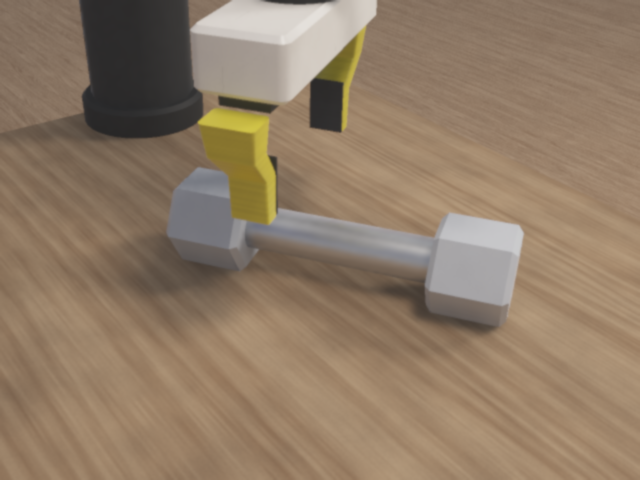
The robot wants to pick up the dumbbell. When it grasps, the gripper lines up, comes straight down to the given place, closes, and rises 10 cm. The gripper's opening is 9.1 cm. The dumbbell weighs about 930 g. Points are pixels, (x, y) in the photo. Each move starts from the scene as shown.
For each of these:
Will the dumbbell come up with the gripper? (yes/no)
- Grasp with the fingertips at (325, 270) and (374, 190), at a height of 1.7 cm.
yes
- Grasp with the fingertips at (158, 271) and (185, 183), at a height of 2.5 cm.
no
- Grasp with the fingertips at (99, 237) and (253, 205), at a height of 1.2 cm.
no
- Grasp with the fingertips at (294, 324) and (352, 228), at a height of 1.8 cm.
yes
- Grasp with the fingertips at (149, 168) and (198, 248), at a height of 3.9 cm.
no
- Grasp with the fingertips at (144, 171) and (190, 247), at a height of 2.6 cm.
no
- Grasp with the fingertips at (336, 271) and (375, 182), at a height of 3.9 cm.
no
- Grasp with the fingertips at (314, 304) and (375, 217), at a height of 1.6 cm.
yes
